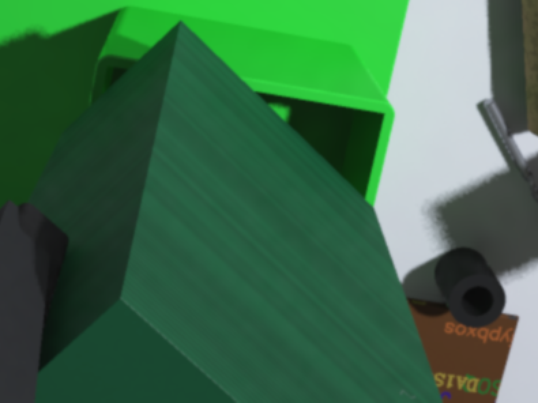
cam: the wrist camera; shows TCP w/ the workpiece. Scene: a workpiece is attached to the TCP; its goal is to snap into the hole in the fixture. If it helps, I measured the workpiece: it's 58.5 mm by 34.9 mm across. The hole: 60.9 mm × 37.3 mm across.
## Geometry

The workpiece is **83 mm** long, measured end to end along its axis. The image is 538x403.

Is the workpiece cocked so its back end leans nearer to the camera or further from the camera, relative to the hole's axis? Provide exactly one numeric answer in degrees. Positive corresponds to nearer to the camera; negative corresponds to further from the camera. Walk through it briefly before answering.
Leading end at (220,170)
50 mm back along its center line: (215,349)
If it were straight, that would be at (227,340)
The difference has a component of 8.2 px further from the camera
At about 6.37 px/mm, that's 8.2 / 6.37 = 1.3 mm
Its back end leans asin(1.3 / 50) = 1° that way, so its leading end points nearer to the camera
Final answer: -1

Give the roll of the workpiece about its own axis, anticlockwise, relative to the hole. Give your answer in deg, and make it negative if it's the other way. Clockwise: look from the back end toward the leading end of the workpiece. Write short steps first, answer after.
Across its leading end, its midline runs from (120,76) to (314,259)
Matched to the hole, that would run from (83,146) to (354,194)
So it's rolled about 35° clockwise
Final answer: -35

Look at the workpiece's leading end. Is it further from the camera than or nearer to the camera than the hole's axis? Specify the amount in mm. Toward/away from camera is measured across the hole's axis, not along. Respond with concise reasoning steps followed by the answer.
Leading end at (220,170), hole at (231,170)
Gap along the axis ≈ 4.1 mm
Pushed straight in, it lands at (219,161)
Its miss has a component of 10.2 px nearer to the camera
Scale that way ≈ 4.34 px/mm
Offset = 10.2 / 4.34 = 2.4 mm
Final answer: nearer, 2.4 mm
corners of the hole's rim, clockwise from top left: (107,65), (385,113), (348,269), (78,227)
